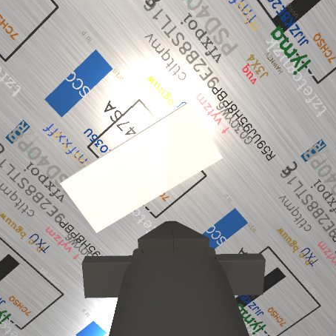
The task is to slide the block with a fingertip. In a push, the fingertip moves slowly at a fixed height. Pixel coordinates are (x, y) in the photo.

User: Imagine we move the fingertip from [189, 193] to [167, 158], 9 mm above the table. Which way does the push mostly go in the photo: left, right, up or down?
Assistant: up

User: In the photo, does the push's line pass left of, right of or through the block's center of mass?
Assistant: Right of it

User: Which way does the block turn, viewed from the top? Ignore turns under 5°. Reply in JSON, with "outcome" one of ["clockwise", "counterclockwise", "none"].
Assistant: {"outcome": "counterclockwise"}
